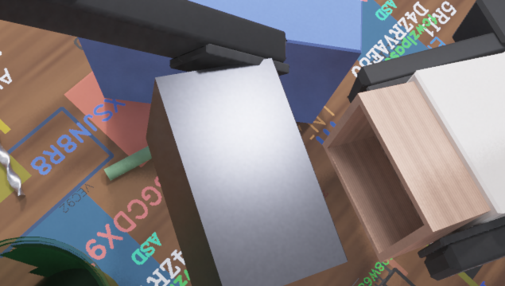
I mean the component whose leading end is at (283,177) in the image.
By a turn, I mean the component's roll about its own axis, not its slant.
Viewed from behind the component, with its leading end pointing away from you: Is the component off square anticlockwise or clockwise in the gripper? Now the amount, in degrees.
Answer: anticlockwise, 17.1°
